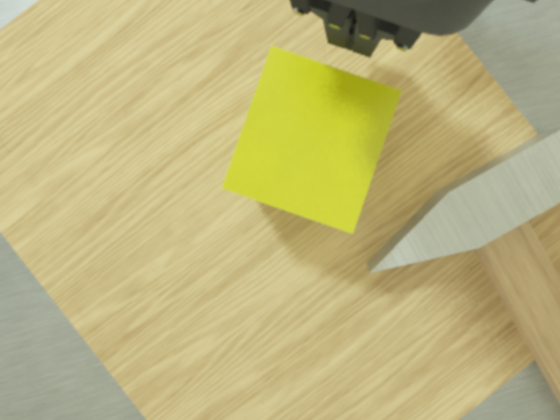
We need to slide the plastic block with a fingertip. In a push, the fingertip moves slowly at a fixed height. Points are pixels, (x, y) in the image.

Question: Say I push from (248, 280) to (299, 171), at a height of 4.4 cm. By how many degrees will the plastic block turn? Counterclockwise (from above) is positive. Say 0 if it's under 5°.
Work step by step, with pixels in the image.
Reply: In the image, it goes mostly up.
The center of mass is at (314, 143).
The push's line passes through the center of mass.
Pushing up, through the center of mass, slides it with almost no turn.
Answer: 0
